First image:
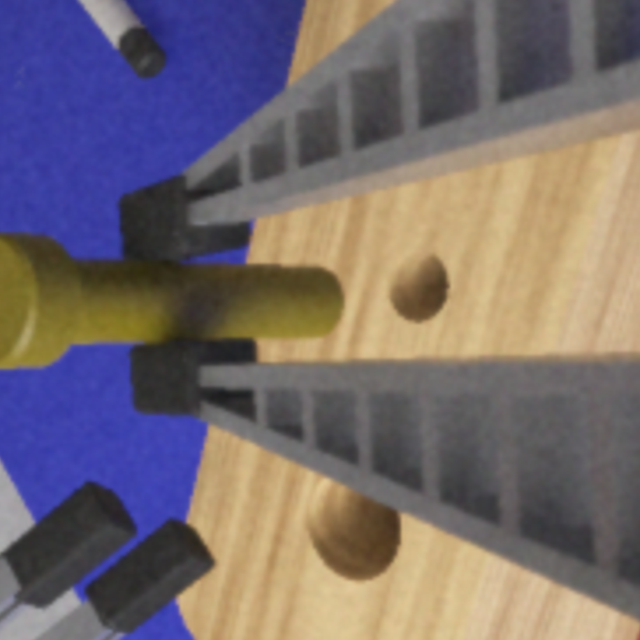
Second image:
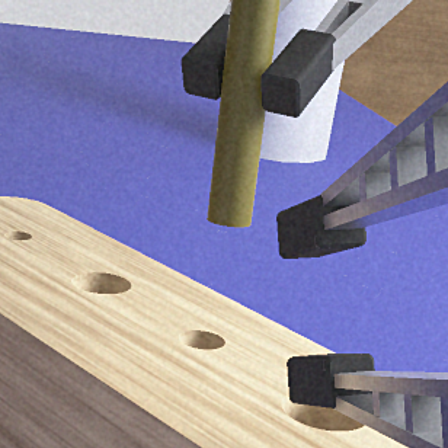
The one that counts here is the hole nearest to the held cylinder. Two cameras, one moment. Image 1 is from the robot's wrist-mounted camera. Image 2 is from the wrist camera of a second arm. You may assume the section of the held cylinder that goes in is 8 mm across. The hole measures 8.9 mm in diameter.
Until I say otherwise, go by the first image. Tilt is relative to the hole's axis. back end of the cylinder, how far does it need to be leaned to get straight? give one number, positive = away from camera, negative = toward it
+3°
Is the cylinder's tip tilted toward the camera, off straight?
No.
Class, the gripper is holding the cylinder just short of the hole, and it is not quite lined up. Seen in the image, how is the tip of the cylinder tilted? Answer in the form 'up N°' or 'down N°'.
down 2°
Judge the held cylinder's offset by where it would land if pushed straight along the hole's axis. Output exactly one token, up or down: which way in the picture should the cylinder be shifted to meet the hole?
up
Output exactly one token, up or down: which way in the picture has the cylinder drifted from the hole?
down
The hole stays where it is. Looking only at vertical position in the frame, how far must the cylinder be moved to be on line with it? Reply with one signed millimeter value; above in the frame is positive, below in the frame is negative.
+1 mm
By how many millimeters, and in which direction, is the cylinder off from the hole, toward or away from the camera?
2 mm toward the camera
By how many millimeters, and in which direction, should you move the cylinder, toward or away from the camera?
2 mm away from the camera
